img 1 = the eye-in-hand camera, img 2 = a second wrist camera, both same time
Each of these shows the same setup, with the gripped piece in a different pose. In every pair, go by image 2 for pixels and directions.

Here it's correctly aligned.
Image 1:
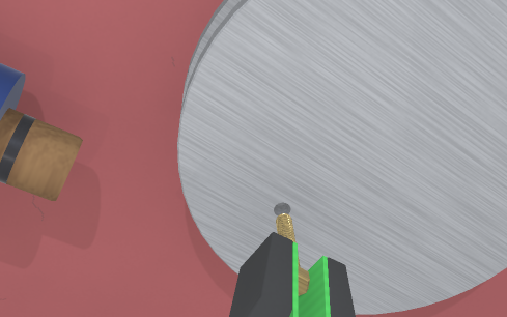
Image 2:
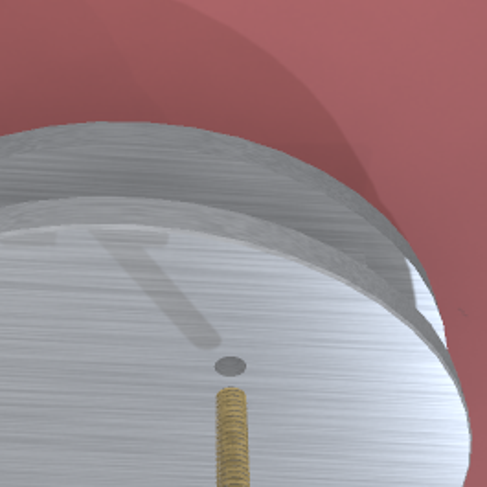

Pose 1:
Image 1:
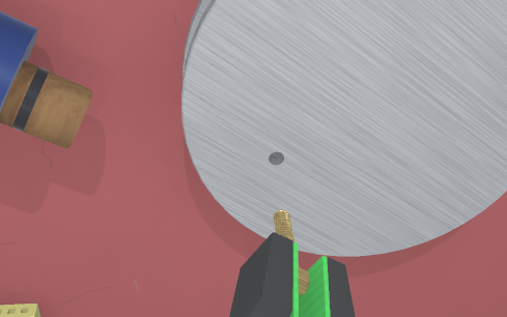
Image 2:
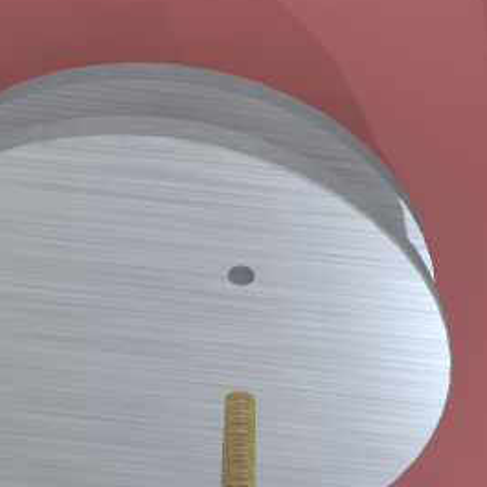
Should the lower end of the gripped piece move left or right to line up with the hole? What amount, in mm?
left, 0.3 mm
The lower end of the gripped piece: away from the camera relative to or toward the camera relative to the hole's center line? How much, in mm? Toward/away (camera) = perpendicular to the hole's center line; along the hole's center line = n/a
toward, 1.8 mm
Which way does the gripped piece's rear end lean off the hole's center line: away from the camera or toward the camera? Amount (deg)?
0°
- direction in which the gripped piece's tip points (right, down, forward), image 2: [0.05, -0.49, 0.87]

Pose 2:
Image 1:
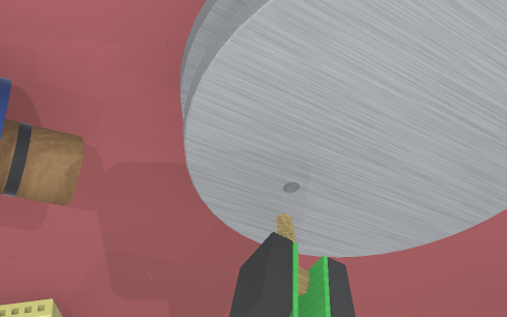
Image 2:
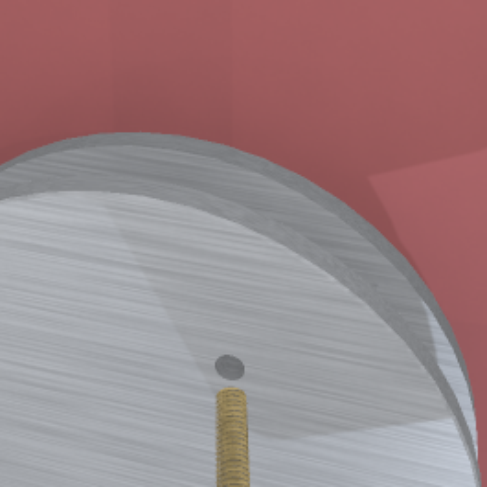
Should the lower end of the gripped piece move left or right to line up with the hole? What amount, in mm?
left, 1.2 mm
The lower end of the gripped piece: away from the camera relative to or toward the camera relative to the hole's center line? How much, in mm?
toward, 3.3 mm
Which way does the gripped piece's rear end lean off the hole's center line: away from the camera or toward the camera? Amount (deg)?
away, 11°
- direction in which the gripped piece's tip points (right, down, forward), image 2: [0.00, -0.52, 0.85]

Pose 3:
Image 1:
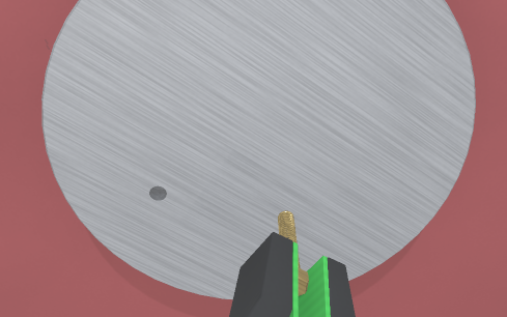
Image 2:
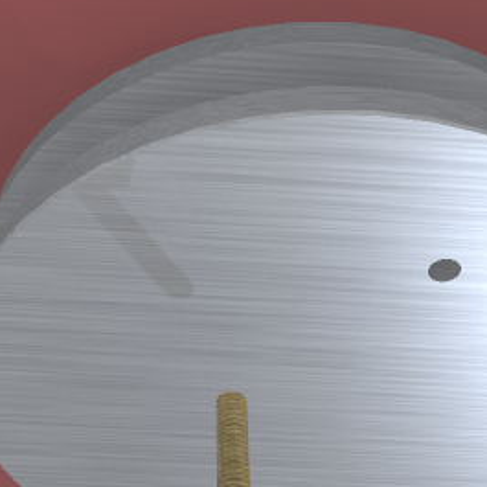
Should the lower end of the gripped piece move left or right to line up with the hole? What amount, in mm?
right, 29.5 mm
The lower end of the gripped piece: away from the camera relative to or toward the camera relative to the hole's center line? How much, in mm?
away, 8.9 mm
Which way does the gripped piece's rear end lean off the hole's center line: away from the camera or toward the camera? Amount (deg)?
toward, 3°
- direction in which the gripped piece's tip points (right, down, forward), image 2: [0.00, -0.48, 0.88]

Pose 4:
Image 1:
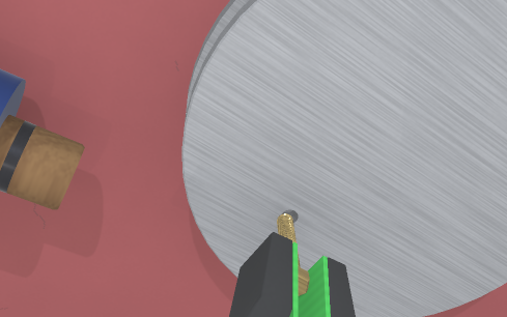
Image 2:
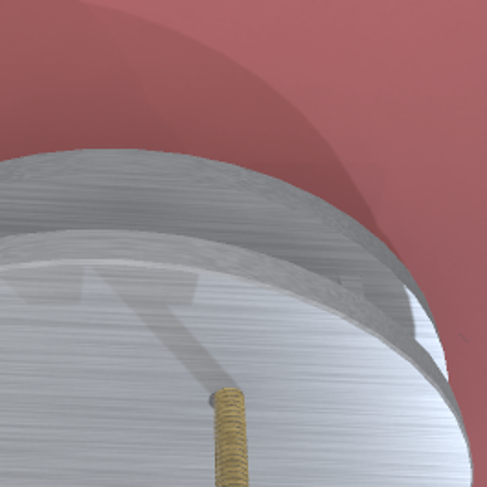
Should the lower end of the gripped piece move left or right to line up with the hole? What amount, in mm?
left, 0.6 mm
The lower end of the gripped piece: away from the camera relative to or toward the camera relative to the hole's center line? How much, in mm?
toward, 1.2 mm
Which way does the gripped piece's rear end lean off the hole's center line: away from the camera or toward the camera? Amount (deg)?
0°
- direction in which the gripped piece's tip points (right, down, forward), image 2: [-0.01, -0.52, 0.85]

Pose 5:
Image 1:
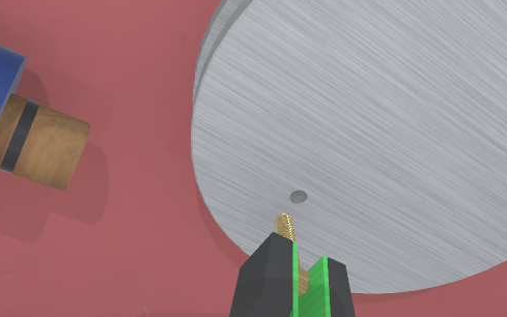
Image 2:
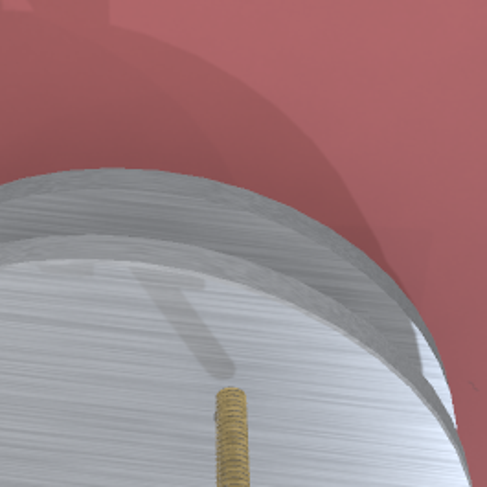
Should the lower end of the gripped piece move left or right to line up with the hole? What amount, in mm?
0.0 mm
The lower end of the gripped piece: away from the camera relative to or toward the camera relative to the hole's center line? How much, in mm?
toward, 6.4 mm
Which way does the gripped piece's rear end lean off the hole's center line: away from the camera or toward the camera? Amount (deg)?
away, 6°
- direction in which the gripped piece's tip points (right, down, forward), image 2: [0.00, -0.52, 0.85]
